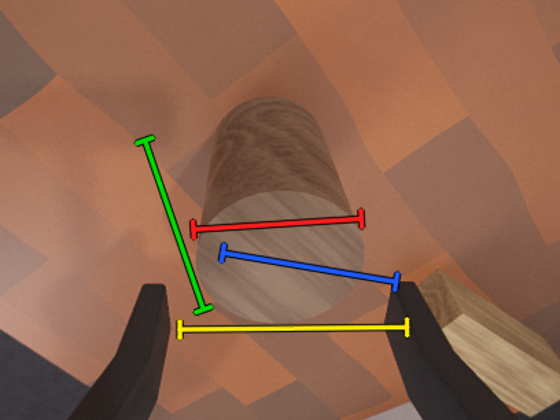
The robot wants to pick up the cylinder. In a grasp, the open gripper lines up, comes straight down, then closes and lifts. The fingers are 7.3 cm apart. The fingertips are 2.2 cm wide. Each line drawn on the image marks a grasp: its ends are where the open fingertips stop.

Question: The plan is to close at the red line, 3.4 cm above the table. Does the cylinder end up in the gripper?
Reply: Yes.
